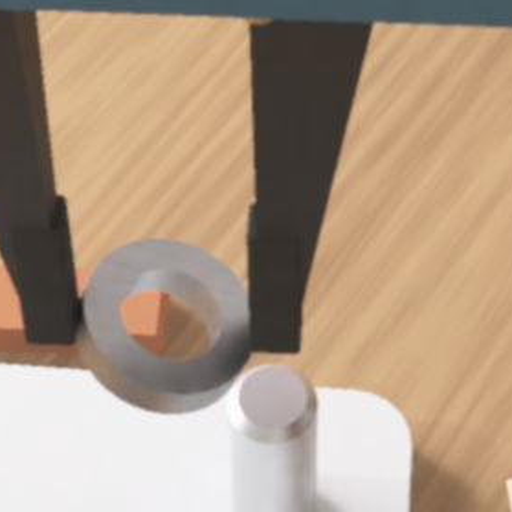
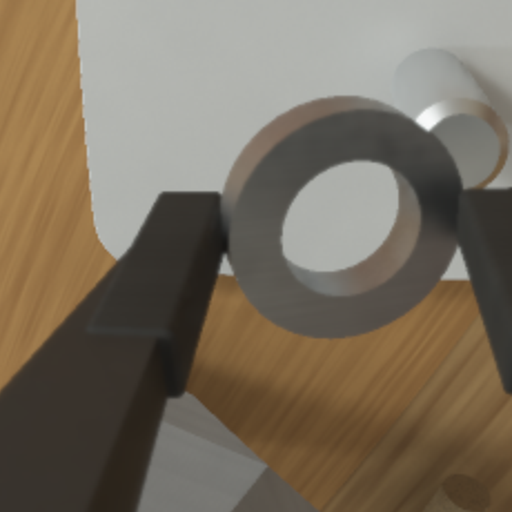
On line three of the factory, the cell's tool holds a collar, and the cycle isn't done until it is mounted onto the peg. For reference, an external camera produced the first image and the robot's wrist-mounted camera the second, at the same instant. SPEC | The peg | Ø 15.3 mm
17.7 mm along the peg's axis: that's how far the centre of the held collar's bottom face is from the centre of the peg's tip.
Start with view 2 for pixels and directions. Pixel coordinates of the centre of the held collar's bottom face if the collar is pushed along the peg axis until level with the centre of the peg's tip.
[335, 158]
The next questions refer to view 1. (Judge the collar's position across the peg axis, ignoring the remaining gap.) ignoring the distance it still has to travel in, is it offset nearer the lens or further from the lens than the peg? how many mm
further from the lens, 1.6 mm
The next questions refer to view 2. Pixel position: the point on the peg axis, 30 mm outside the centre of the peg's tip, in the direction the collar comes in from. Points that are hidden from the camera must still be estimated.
[502, 249]
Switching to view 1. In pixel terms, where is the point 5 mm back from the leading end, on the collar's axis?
[168, 318]
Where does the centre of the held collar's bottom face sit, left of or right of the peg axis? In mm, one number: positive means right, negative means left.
-17.9
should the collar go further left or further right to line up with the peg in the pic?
further right
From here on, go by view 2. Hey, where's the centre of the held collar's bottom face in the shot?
[335, 209]
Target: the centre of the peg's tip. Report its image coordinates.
[460, 152]
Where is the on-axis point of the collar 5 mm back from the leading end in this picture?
[349, 226]
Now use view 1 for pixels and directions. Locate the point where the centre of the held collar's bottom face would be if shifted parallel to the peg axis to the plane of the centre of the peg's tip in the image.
[165, 396]
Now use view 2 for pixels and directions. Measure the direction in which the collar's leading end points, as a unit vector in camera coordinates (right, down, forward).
[-0.32, -0.28, 0.90]
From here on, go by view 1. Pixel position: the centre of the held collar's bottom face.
[160, 335]
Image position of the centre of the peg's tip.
[272, 397]
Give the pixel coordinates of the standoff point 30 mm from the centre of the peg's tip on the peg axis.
[271, 292]
